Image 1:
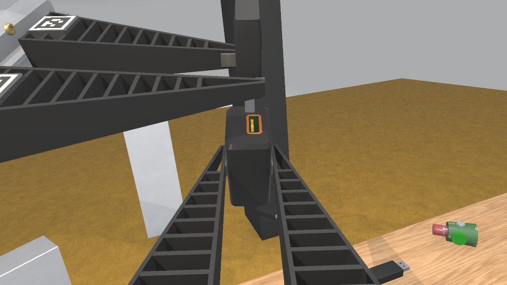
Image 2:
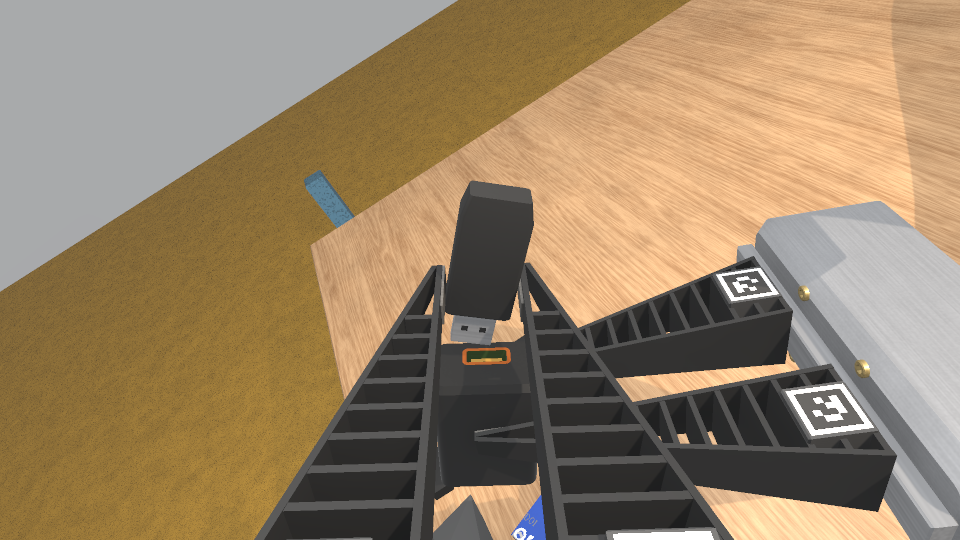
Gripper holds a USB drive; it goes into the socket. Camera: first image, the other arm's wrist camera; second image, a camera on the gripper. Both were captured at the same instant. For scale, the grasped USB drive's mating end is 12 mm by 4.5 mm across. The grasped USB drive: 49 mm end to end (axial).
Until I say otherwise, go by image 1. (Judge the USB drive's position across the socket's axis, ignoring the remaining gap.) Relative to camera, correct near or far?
Near
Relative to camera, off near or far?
Far
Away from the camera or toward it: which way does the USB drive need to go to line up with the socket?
toward
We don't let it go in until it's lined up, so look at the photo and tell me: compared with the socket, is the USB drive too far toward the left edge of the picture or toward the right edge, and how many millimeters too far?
Toward the left edge, 2.0 mm
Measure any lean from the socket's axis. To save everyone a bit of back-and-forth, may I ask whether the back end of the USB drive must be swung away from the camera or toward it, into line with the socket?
Away
